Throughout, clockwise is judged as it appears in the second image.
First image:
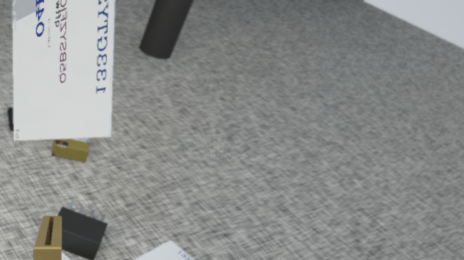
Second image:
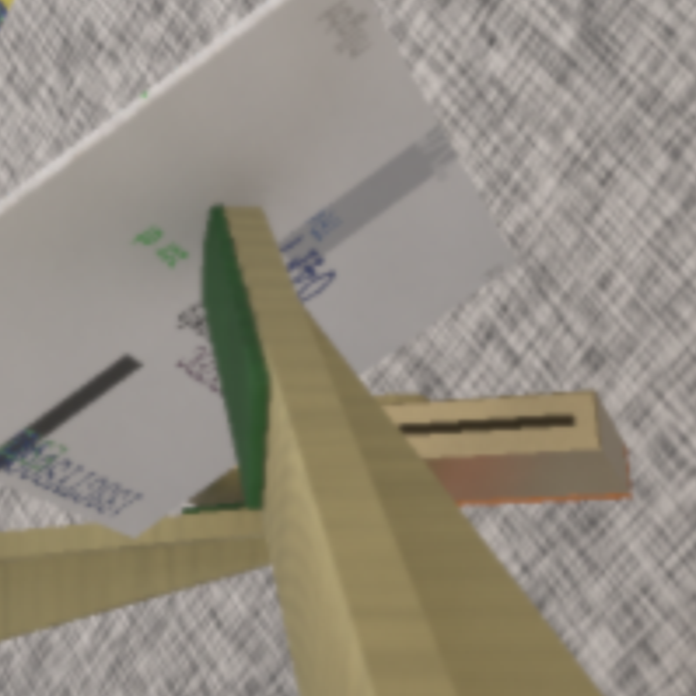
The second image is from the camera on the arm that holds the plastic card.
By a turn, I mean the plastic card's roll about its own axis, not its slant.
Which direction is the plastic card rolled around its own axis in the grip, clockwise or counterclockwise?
counterclockwise
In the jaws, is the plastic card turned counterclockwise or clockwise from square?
counterclockwise
